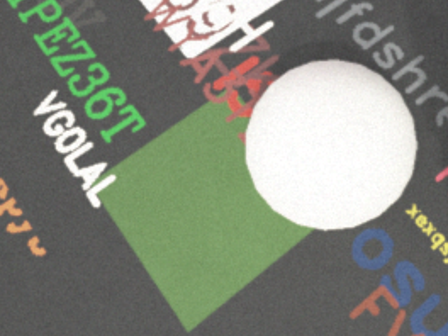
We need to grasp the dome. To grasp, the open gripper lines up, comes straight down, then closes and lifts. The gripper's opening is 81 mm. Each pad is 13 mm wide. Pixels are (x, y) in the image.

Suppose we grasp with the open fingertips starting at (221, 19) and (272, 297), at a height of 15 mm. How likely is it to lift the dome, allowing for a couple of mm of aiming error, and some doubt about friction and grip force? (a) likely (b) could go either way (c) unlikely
c
